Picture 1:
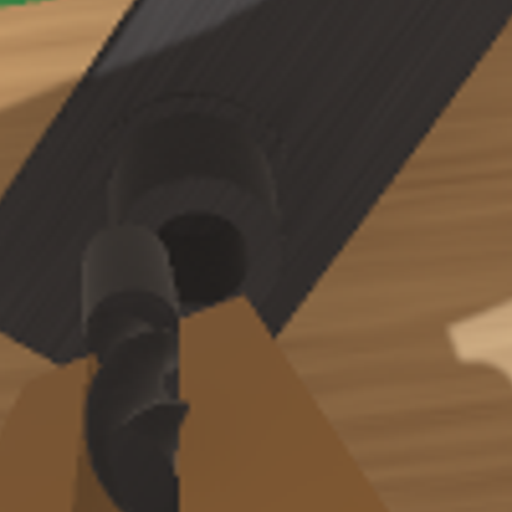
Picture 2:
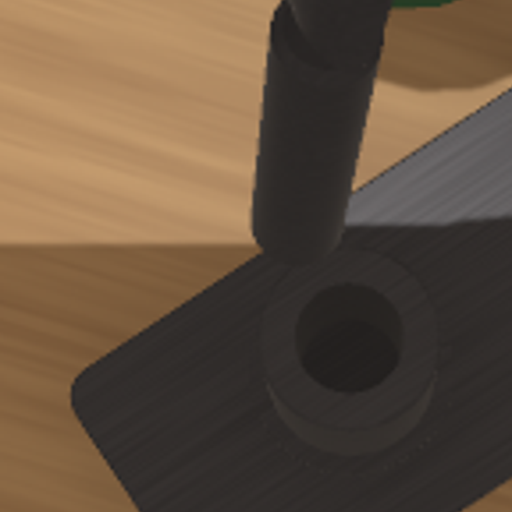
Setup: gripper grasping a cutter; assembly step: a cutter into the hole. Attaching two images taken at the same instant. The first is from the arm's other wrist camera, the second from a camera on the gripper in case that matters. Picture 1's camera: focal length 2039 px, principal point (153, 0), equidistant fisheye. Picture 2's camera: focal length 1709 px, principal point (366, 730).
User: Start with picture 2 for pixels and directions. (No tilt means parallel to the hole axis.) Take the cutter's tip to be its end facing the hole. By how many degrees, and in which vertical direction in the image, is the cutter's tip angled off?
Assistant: 12° down

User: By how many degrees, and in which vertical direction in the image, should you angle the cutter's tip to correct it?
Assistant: 12° up

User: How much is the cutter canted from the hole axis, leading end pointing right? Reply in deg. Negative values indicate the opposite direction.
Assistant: -7

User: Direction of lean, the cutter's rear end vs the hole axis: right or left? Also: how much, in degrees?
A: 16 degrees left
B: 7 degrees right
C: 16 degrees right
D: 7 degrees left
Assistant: B

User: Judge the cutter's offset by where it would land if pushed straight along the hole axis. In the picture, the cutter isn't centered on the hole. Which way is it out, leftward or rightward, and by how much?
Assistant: Leftward, 5 mm

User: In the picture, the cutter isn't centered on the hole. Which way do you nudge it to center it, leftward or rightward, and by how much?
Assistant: Rightward, 5 mm

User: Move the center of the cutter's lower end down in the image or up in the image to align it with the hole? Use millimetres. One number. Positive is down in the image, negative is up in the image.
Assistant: +7

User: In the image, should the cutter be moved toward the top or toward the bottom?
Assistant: Bottom
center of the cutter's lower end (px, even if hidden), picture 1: (125, 264)
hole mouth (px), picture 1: (197, 259)
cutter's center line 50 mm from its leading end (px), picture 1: (140, 406)
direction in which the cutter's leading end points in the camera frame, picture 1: [-0.03, -0.07, 1.00]
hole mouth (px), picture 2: (349, 338)
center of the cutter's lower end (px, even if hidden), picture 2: (296, 227)
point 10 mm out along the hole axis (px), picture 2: (348, 316)
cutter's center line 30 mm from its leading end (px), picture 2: (327, 32)
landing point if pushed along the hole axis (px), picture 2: (301, 259)
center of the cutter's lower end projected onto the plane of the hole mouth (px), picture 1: (125, 214)
